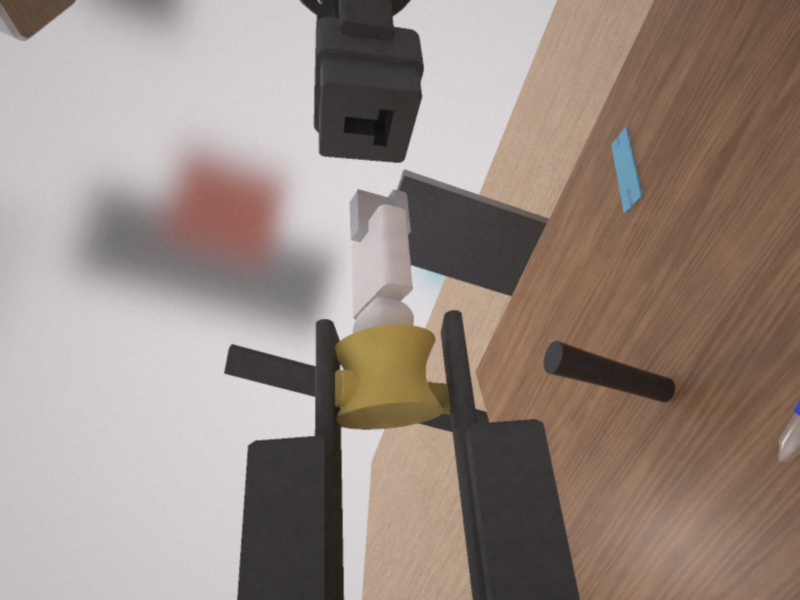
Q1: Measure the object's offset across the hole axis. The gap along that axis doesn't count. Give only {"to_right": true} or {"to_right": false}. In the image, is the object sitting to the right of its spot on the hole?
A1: {"to_right": true}

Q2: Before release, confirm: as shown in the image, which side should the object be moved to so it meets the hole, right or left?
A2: Left

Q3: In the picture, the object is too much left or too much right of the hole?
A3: Too much right

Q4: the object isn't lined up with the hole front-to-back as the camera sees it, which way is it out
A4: back, away from the camera

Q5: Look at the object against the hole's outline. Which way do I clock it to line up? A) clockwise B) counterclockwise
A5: B

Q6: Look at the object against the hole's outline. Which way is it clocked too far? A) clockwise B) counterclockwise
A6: A

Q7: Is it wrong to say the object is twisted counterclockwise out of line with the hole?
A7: Yes
